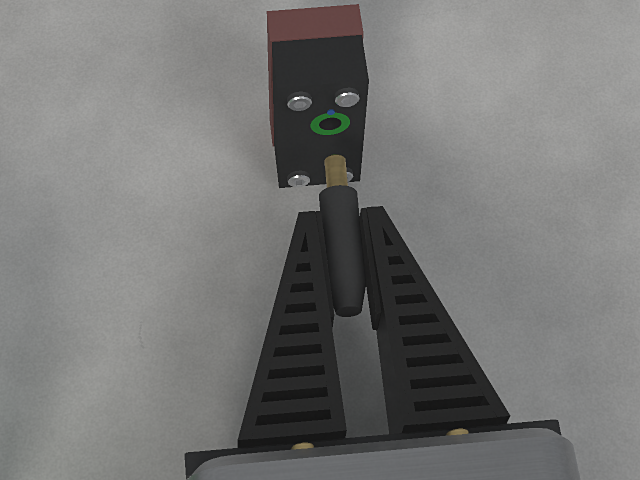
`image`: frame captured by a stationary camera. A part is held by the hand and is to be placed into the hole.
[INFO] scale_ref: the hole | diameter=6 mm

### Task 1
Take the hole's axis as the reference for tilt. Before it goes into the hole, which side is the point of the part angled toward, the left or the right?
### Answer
It's angled toward the right.

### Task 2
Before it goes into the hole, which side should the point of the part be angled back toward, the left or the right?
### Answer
It should be angled back toward the left.

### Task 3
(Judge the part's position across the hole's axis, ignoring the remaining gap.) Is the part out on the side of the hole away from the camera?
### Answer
Yes

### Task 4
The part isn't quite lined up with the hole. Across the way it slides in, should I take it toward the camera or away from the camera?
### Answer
toward
